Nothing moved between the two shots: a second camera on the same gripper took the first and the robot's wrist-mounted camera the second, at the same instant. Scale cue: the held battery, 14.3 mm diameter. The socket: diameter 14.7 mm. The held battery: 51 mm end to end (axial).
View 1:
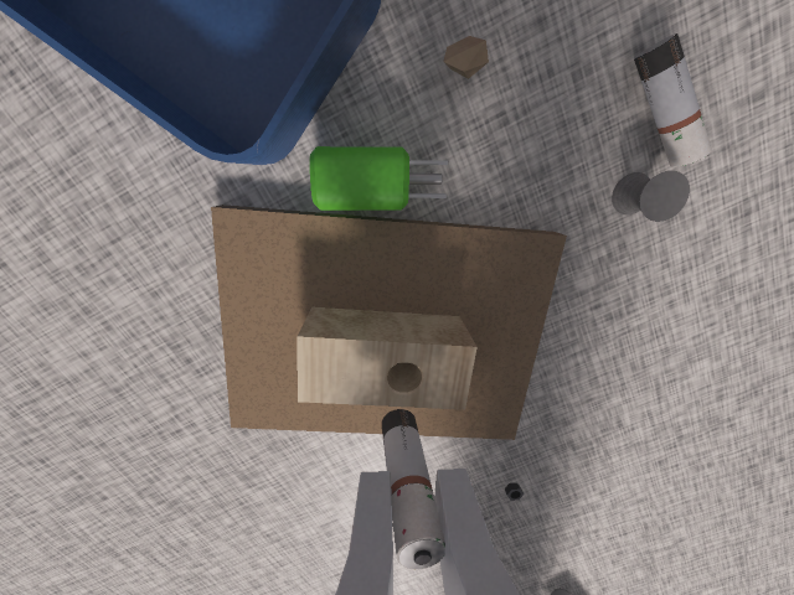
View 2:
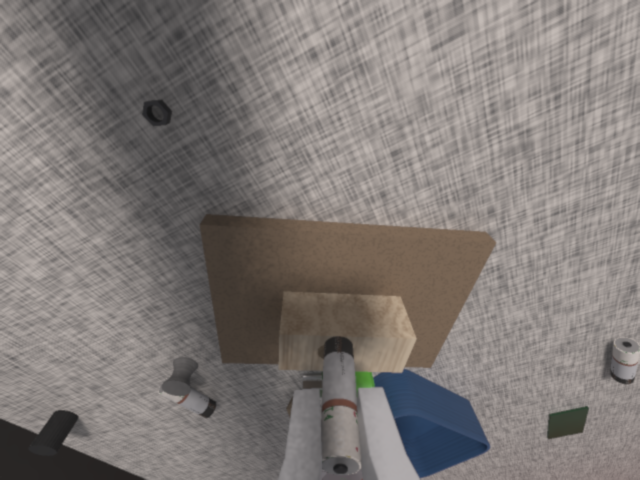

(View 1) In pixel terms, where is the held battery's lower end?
x=398, y=422
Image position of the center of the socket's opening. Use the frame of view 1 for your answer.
x=404, y=378
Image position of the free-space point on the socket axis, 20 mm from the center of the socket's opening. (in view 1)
x=408, y=410
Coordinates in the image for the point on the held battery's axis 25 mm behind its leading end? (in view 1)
x=407, y=475
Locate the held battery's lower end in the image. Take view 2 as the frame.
x=338, y=345
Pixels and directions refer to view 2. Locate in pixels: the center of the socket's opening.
x=330, y=353
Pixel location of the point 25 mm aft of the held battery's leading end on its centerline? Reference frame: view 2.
x=339, y=394
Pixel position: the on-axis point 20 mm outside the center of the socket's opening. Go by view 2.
x=333, y=389
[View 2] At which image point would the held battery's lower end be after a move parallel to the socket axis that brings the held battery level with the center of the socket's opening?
x=337, y=333
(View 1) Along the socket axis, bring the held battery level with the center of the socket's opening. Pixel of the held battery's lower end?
x=397, y=410
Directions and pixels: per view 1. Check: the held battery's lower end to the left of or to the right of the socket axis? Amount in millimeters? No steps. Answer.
4.4 mm left
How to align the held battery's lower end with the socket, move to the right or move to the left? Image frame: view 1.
right
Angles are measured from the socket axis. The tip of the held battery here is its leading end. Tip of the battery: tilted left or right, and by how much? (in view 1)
Left by 4°
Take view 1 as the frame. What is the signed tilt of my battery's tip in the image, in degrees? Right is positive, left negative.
-4°
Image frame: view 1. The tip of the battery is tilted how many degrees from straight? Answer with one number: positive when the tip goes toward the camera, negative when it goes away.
+4°
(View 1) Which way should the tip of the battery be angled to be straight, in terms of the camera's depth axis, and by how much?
Away from the camera, 4°
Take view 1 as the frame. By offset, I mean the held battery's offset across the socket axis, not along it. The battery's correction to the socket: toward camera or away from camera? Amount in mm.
Toward camera, 15.7 mm.
